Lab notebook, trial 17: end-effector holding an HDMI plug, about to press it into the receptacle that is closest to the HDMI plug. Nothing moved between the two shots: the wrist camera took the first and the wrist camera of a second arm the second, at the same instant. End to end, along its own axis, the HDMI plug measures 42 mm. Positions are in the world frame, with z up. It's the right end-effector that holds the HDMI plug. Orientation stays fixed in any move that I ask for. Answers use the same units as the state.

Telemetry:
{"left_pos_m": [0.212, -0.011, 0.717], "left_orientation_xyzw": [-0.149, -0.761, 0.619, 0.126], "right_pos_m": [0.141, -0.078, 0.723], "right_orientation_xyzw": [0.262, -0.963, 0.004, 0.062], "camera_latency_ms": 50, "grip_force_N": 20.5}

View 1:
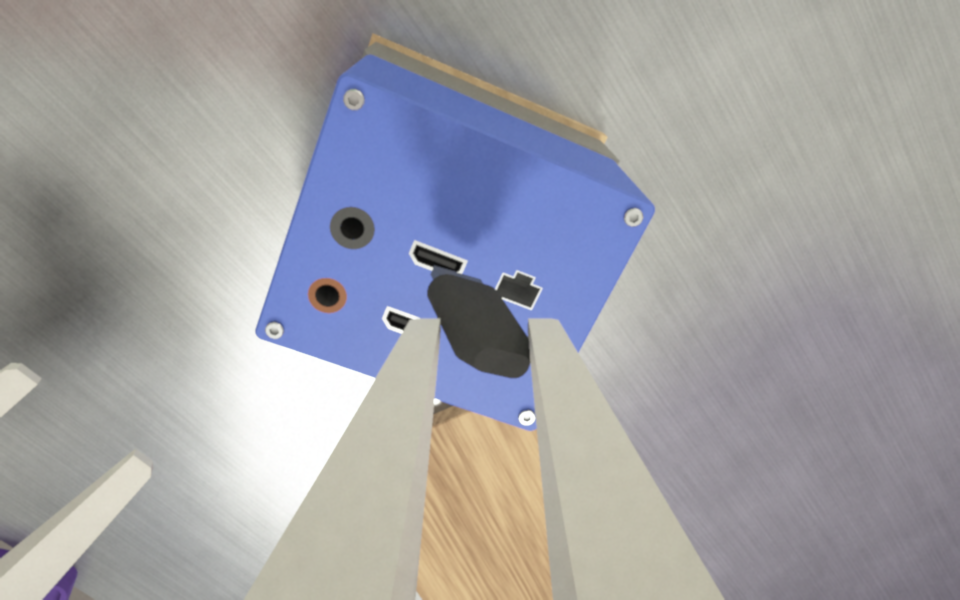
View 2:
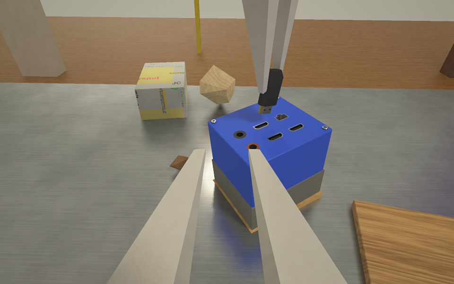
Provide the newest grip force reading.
20.5 N
